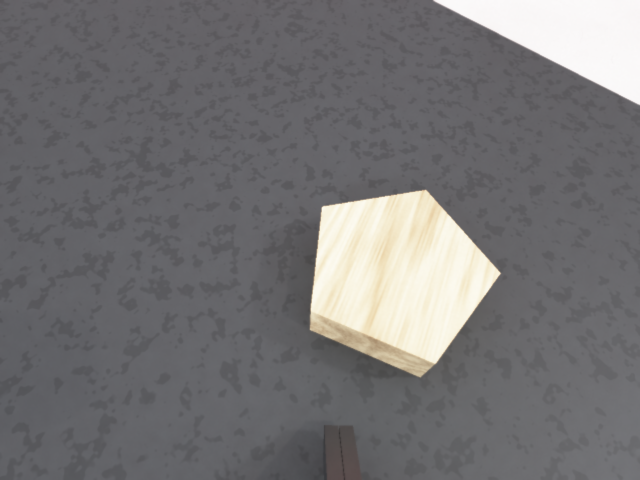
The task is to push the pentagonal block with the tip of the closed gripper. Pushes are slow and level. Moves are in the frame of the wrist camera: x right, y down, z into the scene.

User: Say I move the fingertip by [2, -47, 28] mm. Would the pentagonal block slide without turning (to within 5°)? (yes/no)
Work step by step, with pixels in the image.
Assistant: The push goes from [337, 439] to [339, 273].
In the image, it goes mostly up.
The center of mass is at [393, 274]. Projected to the push's height, it's at [391, 279].
The push's line passes left of the center of mass.
Pushing up, left of the center of mass, turns it clockwise.
Answer: no

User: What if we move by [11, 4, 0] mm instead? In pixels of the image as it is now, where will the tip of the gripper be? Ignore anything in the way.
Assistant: [374, 451]

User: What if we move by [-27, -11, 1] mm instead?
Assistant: [247, 402]

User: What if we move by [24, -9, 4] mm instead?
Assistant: [415, 401]

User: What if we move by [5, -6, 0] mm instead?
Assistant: [354, 420]
